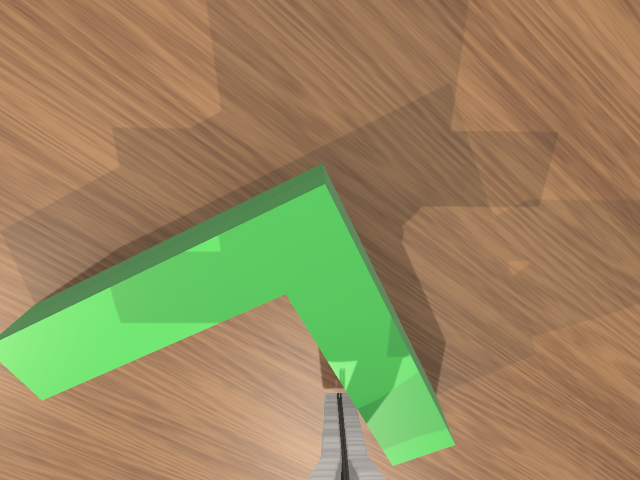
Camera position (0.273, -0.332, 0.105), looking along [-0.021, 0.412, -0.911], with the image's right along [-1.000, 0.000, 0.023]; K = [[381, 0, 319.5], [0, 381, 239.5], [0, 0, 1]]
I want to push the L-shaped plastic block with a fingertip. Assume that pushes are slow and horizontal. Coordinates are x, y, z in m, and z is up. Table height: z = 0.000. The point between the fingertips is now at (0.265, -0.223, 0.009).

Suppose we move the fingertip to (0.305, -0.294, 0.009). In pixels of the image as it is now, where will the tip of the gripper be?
(195, 222)

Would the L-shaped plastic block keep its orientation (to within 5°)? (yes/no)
yes

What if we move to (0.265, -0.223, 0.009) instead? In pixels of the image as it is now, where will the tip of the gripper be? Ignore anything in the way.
(338, 411)

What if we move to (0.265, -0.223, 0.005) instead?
(337, 401)

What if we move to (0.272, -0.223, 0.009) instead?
(316, 411)
